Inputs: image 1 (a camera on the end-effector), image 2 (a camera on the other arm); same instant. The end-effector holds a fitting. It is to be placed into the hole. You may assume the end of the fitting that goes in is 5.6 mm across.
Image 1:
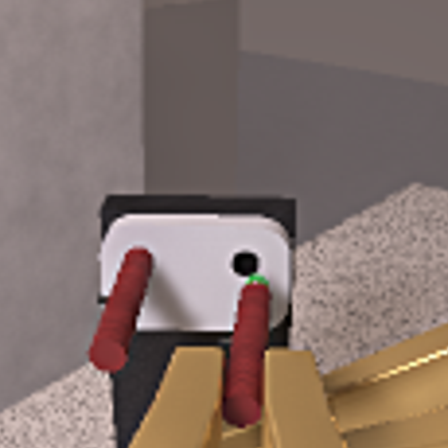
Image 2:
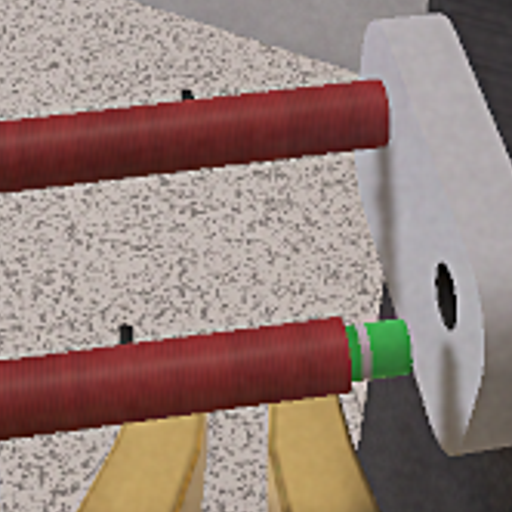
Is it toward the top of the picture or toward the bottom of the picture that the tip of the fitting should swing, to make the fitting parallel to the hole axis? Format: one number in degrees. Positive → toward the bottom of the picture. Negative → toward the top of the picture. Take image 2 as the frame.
-1

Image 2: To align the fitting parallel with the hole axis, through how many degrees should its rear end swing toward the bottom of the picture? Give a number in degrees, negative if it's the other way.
1
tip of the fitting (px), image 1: (257, 284)
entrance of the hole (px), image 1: (245, 263)
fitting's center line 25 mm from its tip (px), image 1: (250, 336)
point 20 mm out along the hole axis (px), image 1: (243, 300)
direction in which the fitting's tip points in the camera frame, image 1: [0.02, -0.46, 0.89]
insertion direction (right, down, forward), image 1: [-0.02, -0.44, 0.90]
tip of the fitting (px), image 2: (406, 346)
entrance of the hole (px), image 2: (446, 296)
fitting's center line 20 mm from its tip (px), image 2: (206, 372)
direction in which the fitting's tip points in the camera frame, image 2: [0.99, -0.13, 0.11]
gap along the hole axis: 4.5 mm
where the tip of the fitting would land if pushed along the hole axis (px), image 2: (449, 339)
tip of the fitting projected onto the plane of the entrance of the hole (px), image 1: (257, 276)

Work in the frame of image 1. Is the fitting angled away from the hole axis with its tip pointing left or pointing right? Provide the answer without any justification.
right
